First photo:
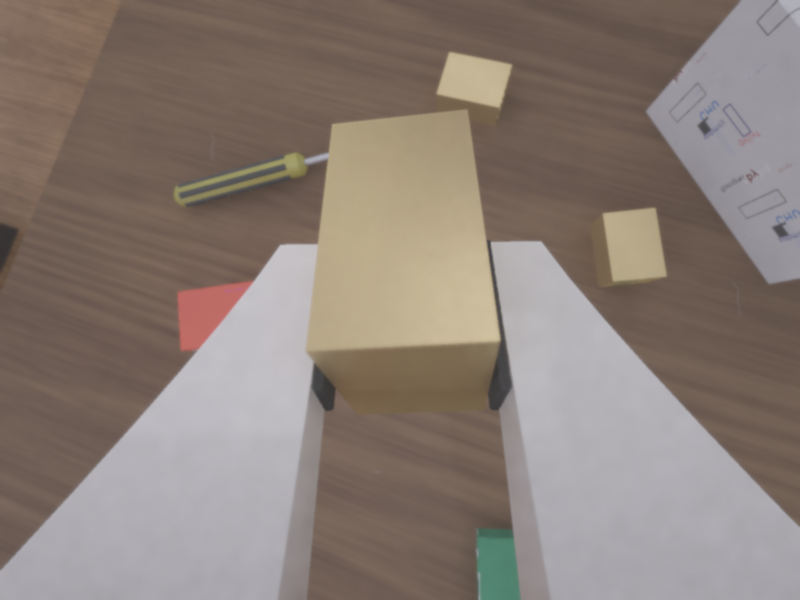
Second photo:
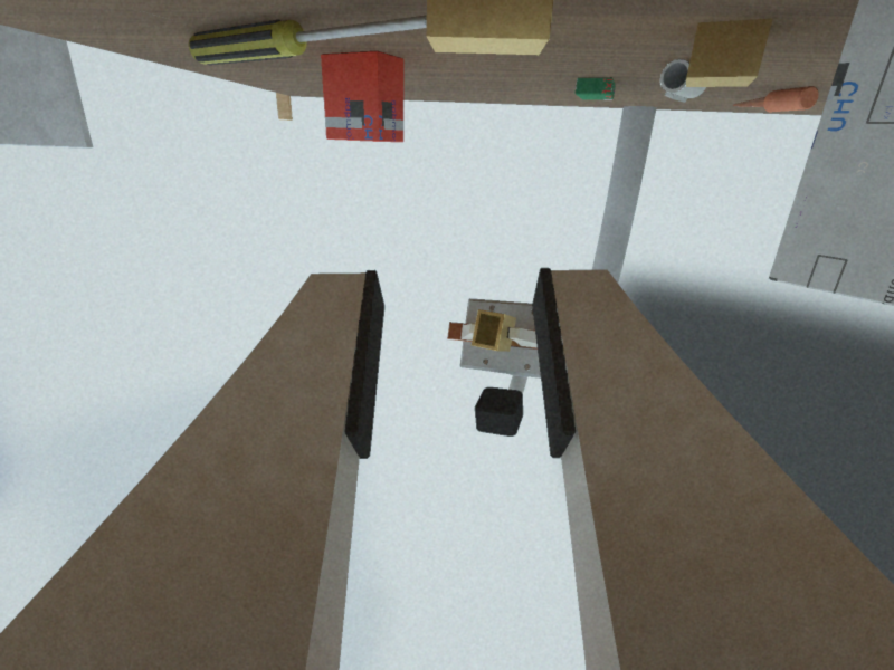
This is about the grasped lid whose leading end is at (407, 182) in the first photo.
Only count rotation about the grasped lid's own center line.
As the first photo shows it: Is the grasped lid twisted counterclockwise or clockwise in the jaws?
Counterclockwise
